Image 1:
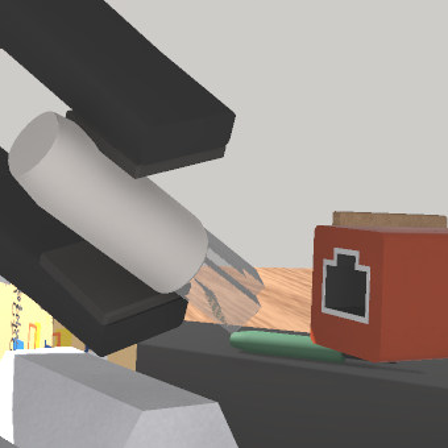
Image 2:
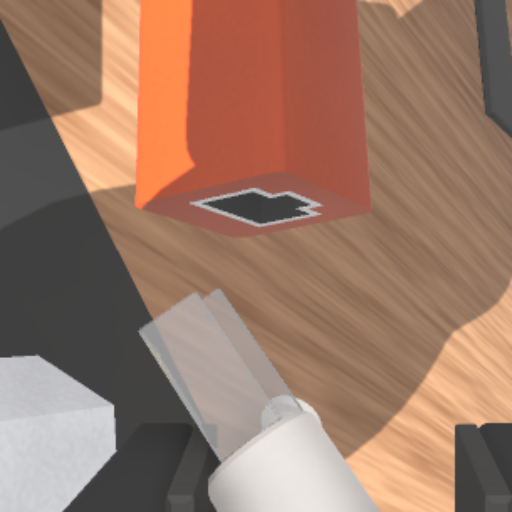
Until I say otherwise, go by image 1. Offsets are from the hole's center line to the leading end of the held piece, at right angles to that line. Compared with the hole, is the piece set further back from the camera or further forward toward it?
Further back
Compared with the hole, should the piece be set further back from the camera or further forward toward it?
Further forward
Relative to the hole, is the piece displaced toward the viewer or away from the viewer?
Away from the viewer
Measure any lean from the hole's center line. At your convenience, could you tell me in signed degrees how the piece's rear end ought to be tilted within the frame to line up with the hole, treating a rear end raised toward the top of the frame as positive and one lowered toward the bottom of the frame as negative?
-29°
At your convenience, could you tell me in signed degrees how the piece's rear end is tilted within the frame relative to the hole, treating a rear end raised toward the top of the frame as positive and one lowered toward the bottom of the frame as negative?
+29°
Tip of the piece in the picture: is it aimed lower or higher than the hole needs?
lower
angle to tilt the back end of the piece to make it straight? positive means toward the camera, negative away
-17°
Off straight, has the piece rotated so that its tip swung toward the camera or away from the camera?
Away from the camera
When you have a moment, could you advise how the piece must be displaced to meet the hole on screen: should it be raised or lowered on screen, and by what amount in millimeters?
Raised, 1 mm
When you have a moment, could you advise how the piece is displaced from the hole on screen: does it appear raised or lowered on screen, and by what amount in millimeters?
Lowered, 1 mm
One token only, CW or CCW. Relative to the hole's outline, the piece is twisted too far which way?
CW
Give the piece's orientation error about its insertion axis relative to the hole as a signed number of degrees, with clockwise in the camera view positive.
30°
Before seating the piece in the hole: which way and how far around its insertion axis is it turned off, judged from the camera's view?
clockwise 30°
